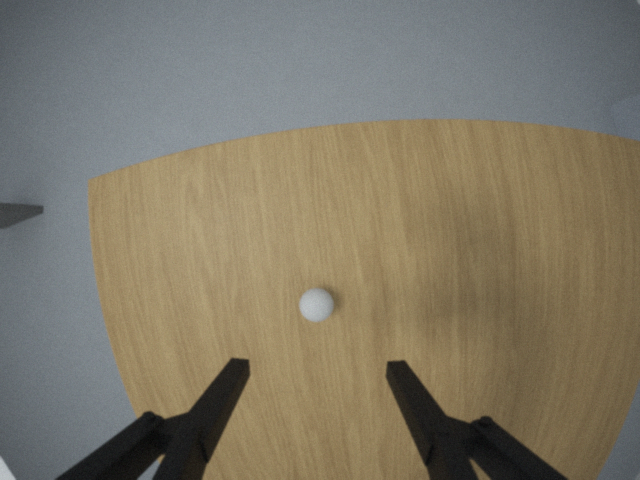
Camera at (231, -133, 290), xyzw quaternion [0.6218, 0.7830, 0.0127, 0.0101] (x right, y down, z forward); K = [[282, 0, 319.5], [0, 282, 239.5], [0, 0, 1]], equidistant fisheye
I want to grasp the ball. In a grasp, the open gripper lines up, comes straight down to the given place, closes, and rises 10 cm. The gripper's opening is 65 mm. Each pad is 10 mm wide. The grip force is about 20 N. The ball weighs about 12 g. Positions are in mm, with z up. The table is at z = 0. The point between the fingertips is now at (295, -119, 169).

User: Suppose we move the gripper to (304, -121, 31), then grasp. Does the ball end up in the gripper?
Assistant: No

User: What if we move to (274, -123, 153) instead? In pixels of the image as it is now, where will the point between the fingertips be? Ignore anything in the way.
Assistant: (318, 319)

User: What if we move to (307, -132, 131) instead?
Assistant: (292, 353)
